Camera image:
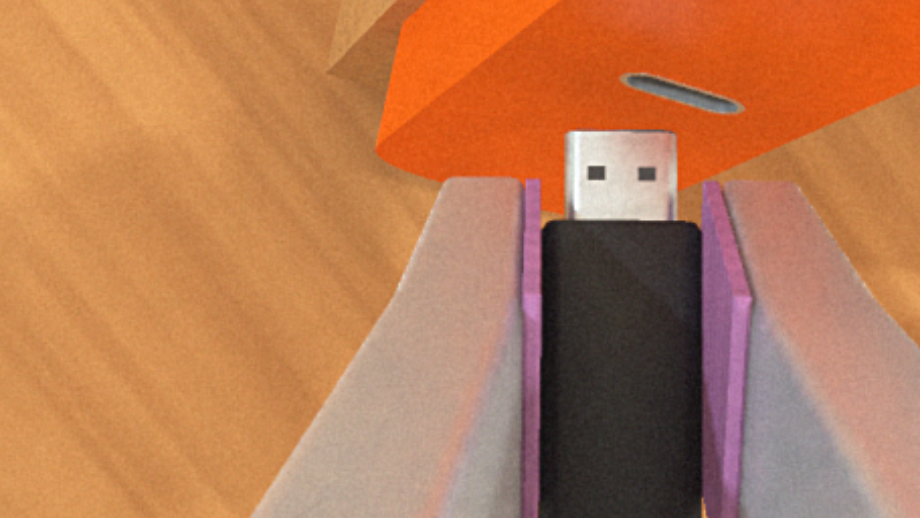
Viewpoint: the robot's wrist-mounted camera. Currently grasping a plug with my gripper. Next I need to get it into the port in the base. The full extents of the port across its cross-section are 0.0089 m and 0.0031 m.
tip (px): [621, 132]
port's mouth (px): [682, 93]
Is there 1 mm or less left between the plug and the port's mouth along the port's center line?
no
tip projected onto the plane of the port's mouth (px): [631, 79]
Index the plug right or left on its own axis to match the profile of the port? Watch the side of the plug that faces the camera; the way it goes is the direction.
right
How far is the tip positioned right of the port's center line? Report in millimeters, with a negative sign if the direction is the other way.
-4
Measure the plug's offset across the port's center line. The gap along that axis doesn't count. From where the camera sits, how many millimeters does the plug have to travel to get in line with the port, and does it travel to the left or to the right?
4 mm, to the right
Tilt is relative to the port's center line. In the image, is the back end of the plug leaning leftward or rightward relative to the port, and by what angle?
Rightward, 10°
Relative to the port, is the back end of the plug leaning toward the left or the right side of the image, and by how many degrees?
Toward the right side, 10 degrees
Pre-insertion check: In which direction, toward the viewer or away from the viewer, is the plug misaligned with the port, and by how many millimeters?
Toward the viewer, 1 mm
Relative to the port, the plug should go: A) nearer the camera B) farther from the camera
B
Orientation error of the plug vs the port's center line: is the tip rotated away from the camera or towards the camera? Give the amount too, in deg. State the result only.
towards, 3°
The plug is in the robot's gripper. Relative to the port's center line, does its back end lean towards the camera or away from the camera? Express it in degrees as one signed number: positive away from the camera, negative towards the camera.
+3
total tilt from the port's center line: 11°
